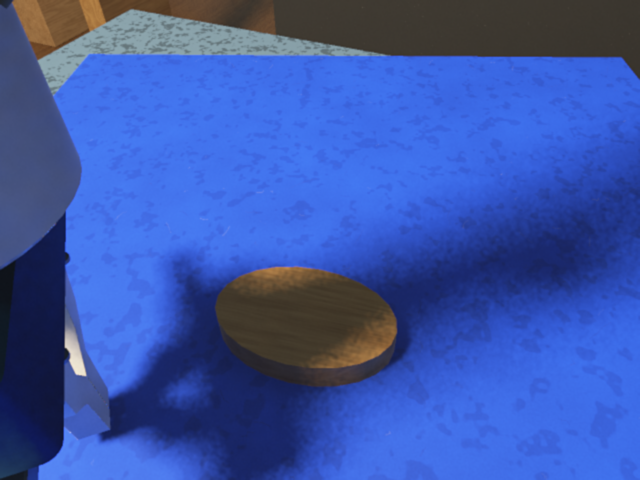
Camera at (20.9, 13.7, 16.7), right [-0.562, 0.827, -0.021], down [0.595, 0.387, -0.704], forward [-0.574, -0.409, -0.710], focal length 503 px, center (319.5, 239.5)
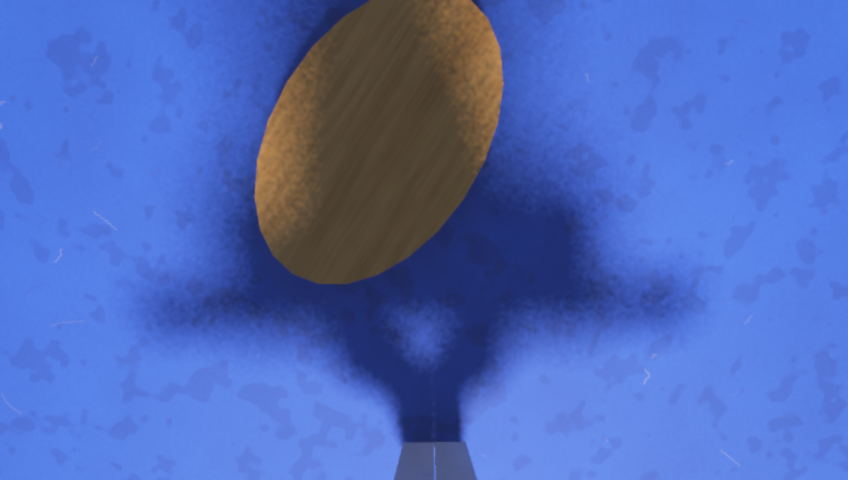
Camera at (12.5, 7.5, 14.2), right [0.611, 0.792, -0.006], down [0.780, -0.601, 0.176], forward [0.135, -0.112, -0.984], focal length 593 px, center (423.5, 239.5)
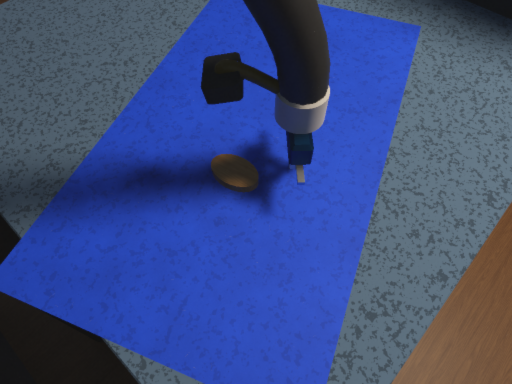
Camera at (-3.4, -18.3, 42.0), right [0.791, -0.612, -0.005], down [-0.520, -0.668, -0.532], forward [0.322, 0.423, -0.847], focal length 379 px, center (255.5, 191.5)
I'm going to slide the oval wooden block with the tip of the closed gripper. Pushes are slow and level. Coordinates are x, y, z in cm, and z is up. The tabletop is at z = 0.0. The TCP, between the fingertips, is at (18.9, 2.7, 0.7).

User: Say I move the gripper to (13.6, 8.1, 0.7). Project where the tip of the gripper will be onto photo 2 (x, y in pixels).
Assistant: (480, 154)

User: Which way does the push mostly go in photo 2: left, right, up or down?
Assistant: up

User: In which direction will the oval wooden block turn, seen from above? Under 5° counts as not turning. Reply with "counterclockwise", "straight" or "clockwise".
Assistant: counterclockwise

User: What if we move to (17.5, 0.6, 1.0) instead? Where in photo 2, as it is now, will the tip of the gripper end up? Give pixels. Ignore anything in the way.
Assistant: (329, 472)
